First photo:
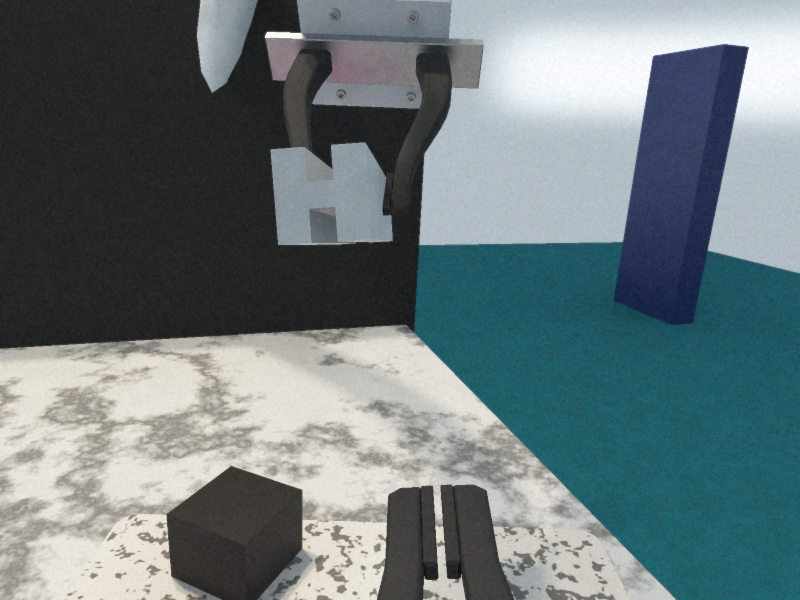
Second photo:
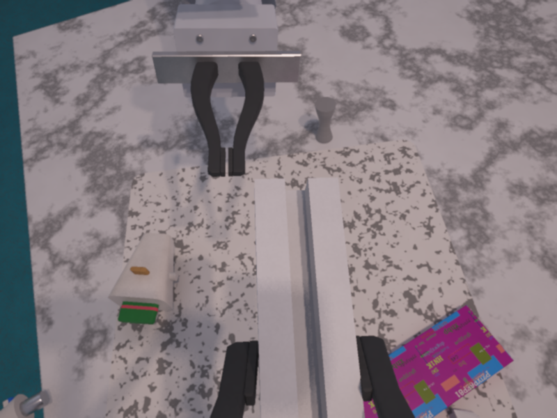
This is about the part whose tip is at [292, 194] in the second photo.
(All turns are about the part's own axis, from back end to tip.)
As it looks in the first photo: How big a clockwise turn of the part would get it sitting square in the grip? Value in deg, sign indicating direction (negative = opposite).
+7

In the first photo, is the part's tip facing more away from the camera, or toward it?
toward

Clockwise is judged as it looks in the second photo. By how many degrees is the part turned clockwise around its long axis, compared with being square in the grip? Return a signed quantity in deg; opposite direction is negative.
+7
